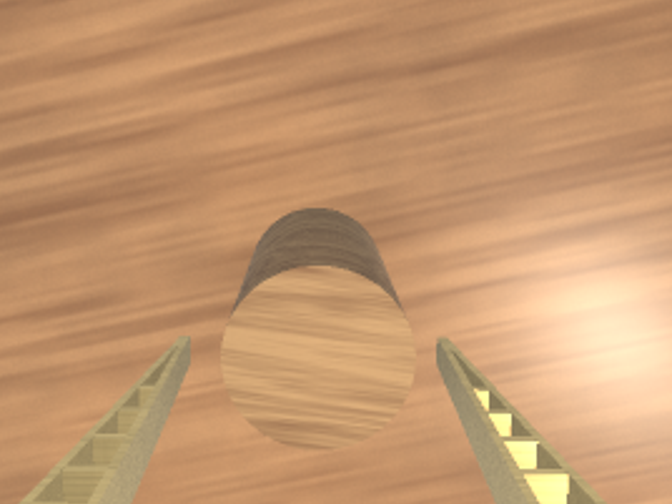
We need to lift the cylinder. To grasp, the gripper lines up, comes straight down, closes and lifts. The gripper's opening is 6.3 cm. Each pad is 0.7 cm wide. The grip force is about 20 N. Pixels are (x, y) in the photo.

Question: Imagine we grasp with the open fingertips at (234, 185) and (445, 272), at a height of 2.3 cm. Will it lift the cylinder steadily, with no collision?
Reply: No.
